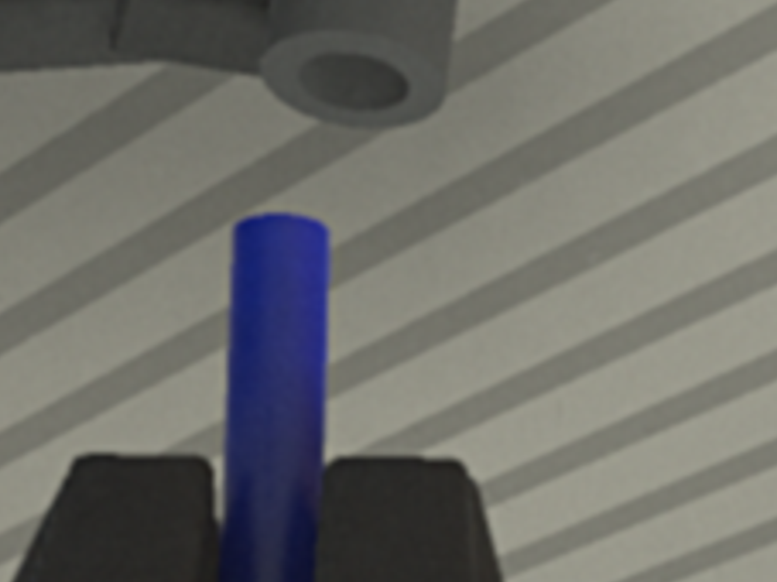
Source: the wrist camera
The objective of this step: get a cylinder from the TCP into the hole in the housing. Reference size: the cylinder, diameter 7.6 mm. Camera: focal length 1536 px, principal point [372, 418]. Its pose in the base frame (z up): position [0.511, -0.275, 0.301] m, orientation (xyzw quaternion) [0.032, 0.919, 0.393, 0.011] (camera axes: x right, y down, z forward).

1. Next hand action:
Swing the cylinder's tail end 6.6° left, pivoting on its leading end. Shift the cylinder 3.8 mm right and 4.2 mm closer to the camera. Then slide it straight in.

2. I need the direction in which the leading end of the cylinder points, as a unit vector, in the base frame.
[-0.05, -0.47, -0.88]

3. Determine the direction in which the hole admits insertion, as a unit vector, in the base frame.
[-0.16, -0.43, -0.89]

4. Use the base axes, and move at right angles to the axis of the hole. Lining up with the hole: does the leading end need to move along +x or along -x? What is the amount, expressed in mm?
4.3 mm -x

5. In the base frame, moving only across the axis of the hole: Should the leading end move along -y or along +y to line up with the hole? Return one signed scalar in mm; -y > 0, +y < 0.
2.9

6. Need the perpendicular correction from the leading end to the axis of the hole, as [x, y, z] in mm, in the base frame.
[-4.3, -2.9, 2.1]

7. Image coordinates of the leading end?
[281, 232]

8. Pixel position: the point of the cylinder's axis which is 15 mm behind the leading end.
[275, 420]

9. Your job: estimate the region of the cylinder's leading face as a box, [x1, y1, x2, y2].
[231, 212, 330, 250]

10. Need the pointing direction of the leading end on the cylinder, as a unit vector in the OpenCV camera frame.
[0.01, -0.96, 0.27]

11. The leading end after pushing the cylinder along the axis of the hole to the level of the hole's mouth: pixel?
[301, 101]
